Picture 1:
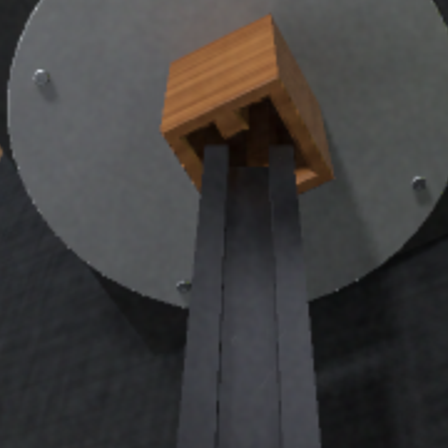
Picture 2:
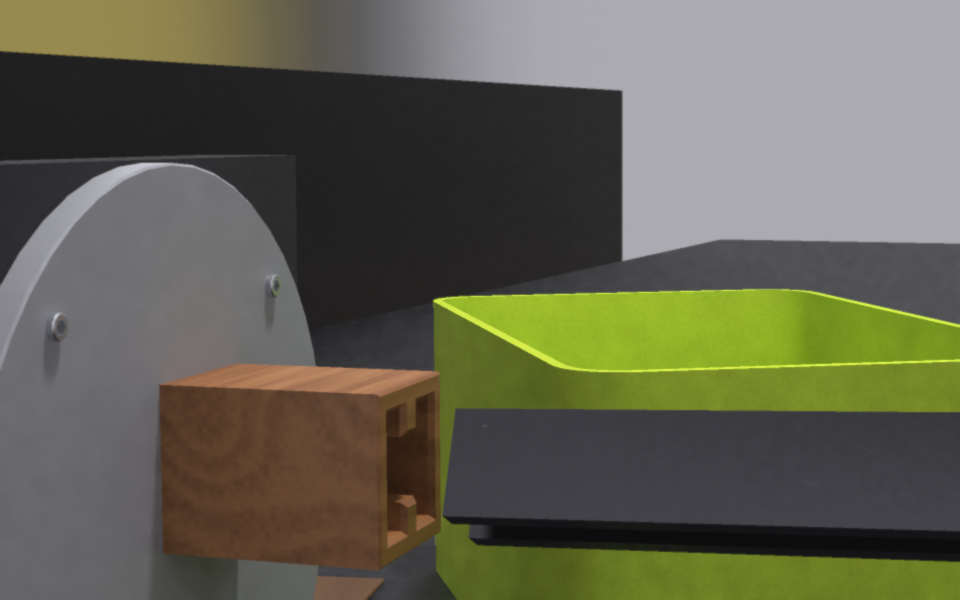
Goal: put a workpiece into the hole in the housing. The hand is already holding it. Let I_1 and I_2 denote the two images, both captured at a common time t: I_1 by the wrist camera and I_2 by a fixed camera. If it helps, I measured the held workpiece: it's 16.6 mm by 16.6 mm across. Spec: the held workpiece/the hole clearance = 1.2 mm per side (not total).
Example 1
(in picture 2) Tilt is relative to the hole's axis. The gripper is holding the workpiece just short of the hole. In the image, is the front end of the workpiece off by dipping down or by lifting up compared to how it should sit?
down

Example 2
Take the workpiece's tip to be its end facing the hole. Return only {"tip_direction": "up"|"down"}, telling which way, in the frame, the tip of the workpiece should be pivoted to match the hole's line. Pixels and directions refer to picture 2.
{"tip_direction": "up"}

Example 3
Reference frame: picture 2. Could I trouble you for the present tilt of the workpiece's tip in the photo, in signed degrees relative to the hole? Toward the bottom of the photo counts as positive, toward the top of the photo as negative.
+2°

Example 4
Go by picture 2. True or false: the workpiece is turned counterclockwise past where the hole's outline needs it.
False

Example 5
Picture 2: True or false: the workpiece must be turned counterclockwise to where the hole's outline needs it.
True

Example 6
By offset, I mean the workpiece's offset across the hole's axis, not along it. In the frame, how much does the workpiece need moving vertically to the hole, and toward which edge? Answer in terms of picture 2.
1 mm, toward the top edge

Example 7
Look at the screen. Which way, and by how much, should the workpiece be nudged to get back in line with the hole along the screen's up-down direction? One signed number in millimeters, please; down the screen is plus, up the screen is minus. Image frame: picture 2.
-1 mm

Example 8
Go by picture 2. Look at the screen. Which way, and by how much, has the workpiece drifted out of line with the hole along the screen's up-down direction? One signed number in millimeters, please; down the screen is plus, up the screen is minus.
+1 mm
